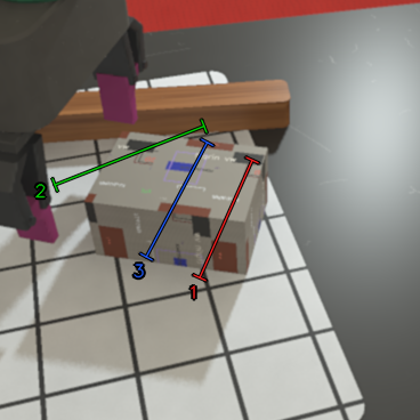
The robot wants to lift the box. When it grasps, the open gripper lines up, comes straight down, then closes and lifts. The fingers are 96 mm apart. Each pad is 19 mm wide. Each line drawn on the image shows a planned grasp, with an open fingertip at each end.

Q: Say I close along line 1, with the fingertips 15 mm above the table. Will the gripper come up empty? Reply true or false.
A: false
